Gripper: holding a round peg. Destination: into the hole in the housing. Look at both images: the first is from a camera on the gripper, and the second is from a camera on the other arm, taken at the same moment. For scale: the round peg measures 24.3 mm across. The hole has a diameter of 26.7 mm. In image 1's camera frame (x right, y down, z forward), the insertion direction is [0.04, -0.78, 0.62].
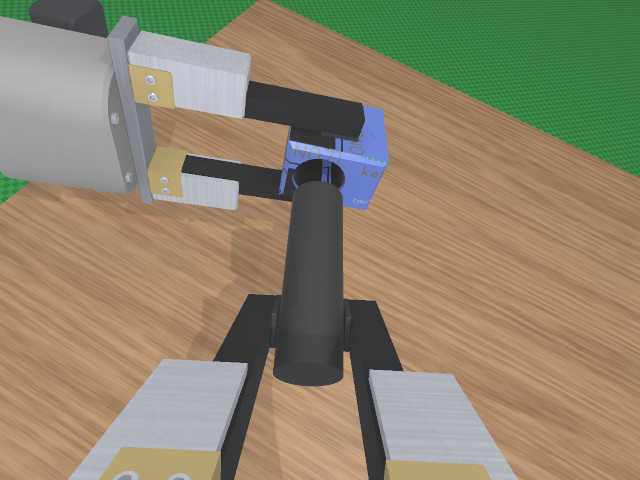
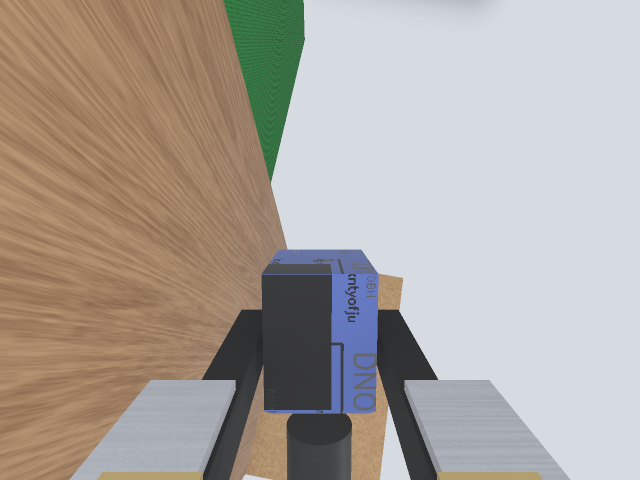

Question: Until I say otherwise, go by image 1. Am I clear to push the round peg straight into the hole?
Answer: Yes. It's lined up and straight, so slide it straight in.
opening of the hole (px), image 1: x=318, y=179
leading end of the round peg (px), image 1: x=317, y=199
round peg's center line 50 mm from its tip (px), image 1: x=312, y=289
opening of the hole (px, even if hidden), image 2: x=319, y=387
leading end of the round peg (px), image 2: x=319, y=423
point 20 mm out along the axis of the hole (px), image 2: x=319, y=438
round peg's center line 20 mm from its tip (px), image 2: x=319, y=472
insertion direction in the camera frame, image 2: [0.00, -0.99, -0.13]
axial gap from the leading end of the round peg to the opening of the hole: 14.1 mm
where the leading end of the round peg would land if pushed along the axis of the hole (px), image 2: x=319, y=387
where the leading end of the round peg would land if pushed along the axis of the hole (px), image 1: x=318, y=179
